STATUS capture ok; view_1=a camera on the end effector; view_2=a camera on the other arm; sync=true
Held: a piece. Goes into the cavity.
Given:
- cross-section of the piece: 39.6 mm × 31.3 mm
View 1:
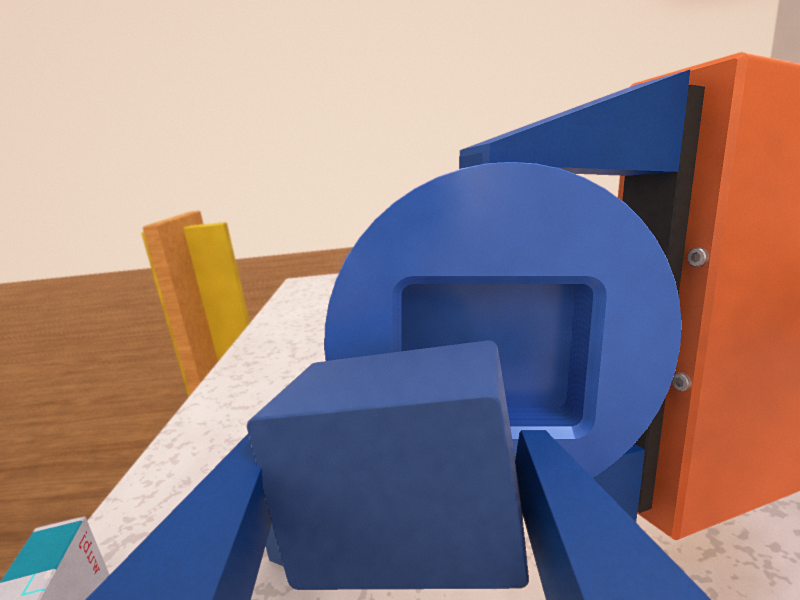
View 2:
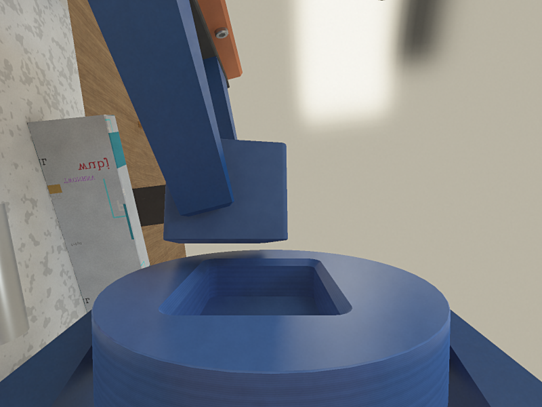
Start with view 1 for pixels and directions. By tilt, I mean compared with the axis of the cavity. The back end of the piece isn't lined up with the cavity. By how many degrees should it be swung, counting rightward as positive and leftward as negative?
+11°
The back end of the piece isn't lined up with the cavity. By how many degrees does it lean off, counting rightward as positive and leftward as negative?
-11°
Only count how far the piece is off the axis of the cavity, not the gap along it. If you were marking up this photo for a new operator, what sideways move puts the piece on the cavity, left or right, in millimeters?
Right, 21.0 mm
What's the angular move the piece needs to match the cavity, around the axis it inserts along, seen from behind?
11 degrees clockwise
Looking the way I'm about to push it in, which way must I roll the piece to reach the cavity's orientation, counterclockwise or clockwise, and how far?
Clockwise, 11°.
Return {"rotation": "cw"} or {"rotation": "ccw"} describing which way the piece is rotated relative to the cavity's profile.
{"rotation": "ccw"}
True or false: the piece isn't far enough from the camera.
False
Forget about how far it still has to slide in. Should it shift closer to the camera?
Yes
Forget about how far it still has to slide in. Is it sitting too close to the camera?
No
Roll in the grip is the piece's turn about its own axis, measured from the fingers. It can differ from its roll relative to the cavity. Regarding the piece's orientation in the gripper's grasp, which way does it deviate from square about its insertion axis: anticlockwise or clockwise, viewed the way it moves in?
Anticlockwise
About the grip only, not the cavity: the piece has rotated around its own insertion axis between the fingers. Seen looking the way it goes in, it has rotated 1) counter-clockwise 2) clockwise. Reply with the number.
1
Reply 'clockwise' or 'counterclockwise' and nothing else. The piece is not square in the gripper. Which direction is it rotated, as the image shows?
counterclockwise
